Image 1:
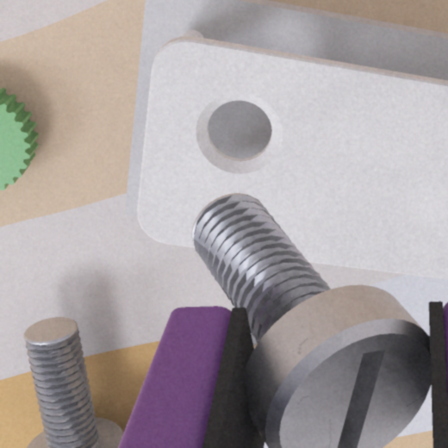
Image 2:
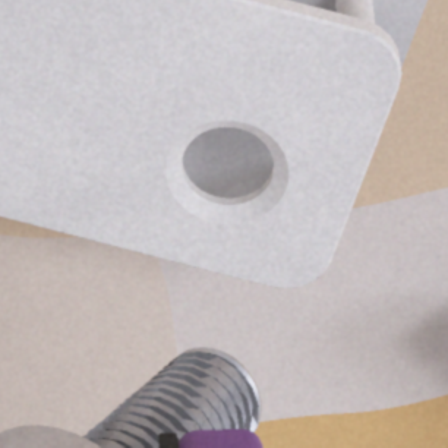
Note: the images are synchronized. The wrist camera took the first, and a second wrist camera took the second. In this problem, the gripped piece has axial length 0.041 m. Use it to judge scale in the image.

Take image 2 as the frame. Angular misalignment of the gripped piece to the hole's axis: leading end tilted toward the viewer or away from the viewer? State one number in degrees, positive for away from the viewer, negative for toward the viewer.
13
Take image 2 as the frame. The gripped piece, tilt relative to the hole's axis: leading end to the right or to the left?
Right
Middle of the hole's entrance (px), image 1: [239, 133]
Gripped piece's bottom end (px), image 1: [228, 225]
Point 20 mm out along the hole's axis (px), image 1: [235, 169]
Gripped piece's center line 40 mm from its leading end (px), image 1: [357, 401]
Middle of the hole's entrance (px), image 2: [227, 173]
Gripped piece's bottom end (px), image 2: [214, 395]
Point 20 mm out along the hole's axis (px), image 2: [222, 260]
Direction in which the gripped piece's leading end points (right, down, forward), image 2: [0.50, -0.22, 0.84]
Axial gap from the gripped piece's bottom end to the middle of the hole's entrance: 44.6 mm
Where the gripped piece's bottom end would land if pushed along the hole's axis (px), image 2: [227, 174]
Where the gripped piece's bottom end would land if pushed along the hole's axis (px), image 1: [239, 133]
